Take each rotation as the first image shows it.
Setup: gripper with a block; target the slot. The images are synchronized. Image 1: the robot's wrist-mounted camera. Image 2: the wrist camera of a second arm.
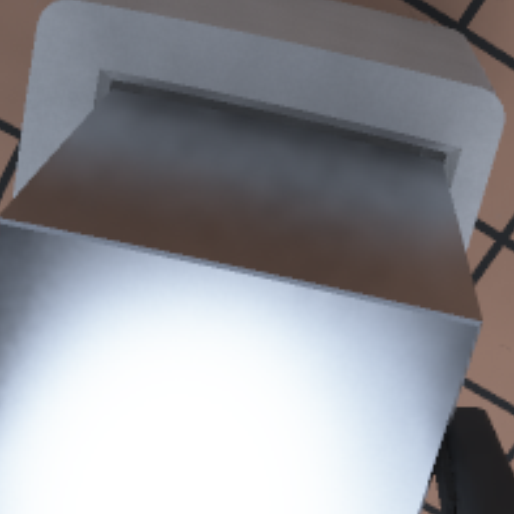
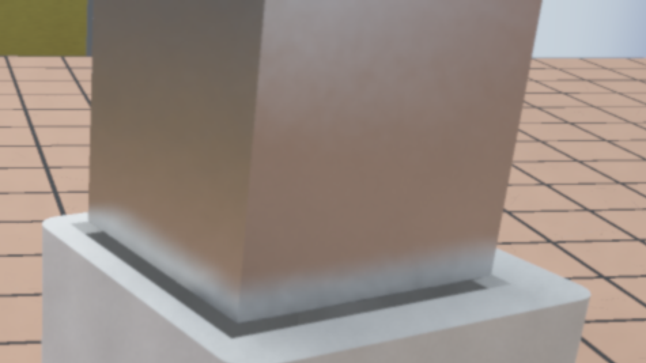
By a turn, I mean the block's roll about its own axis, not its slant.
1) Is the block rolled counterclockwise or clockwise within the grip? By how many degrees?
clockwise, 12.9°
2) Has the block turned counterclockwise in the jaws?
no
